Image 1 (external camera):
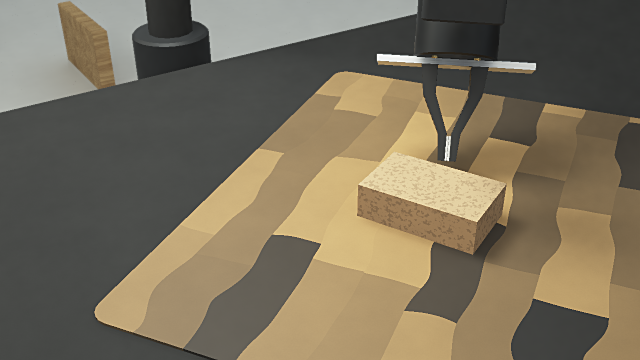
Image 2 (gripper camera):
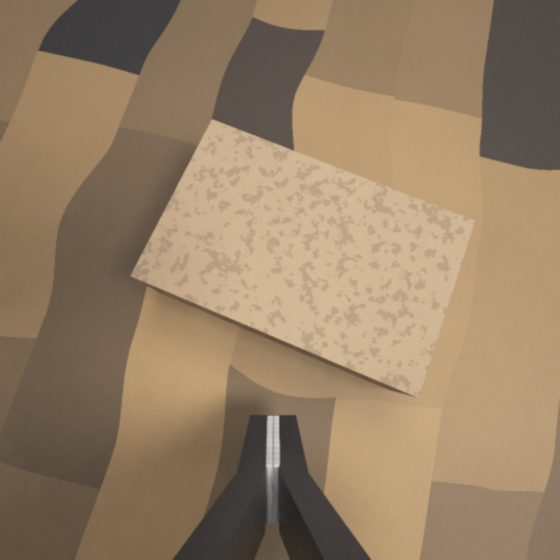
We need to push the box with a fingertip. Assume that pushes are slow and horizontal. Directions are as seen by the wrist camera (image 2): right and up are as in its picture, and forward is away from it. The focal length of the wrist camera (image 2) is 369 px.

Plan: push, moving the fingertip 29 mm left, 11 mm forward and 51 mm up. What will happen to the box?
It slides, and turns clockwise by about 15° (seen from above).

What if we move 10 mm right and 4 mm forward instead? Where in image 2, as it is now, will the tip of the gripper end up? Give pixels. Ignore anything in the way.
[304, 436]

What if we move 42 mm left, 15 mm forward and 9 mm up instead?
[157, 397]

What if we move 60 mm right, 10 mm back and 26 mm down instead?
[477, 545]
